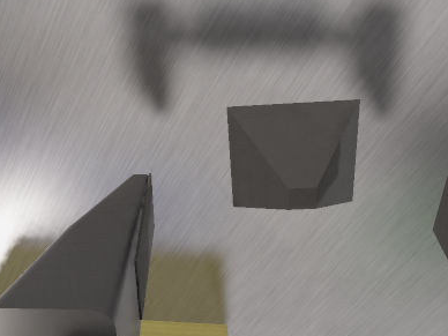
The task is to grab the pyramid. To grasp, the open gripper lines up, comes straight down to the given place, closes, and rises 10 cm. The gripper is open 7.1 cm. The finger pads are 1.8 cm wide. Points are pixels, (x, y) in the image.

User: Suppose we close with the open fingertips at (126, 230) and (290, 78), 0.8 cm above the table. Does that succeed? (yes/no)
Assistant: no
